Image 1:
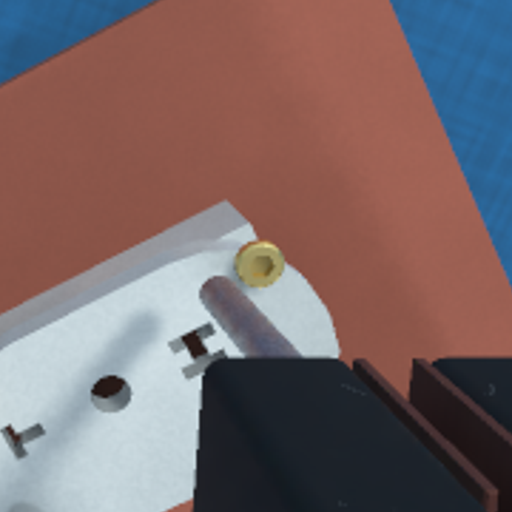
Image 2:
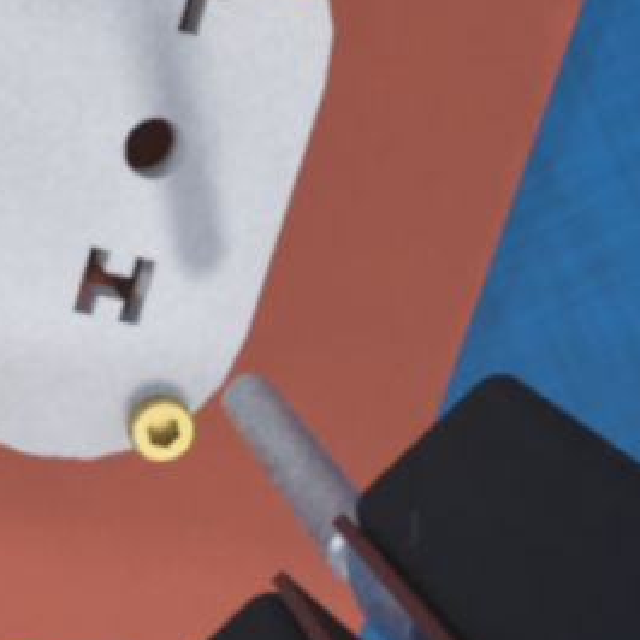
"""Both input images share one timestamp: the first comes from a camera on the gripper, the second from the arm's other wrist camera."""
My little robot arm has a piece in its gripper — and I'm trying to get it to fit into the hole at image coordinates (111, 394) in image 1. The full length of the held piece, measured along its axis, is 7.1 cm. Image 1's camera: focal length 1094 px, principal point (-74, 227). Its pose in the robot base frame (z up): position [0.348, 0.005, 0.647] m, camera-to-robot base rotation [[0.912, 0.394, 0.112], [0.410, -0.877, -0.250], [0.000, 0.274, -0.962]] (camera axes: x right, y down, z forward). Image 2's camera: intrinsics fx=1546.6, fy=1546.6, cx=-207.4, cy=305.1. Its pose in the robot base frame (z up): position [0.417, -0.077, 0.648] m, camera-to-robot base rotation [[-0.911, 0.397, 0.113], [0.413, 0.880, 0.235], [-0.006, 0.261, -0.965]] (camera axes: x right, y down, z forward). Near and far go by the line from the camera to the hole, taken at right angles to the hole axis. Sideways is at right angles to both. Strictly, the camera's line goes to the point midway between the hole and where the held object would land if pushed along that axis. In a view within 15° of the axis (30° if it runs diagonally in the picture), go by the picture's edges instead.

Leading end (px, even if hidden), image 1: (217, 291)
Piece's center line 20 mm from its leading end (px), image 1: (270, 354)
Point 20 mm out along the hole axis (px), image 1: (137, 463)
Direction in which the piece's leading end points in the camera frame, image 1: [-0.03, -0.28, 0.96]
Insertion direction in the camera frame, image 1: [0.00, -0.27, 0.96]
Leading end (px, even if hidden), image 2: (247, 397)
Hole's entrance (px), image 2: (154, 148)
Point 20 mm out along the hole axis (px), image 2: (209, 189)
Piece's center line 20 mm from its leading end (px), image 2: (313, 486)
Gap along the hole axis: 10.8 mm
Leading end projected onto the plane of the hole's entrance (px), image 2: (216, 361)
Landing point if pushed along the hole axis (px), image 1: (196, 265)

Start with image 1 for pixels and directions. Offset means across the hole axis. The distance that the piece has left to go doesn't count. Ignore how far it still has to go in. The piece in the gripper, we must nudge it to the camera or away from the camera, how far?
Away from the camera, 11.1 mm.

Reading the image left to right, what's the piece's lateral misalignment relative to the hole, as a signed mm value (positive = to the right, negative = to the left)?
+18.5 mm

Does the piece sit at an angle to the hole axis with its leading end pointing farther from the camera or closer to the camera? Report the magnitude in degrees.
Closer, 1°
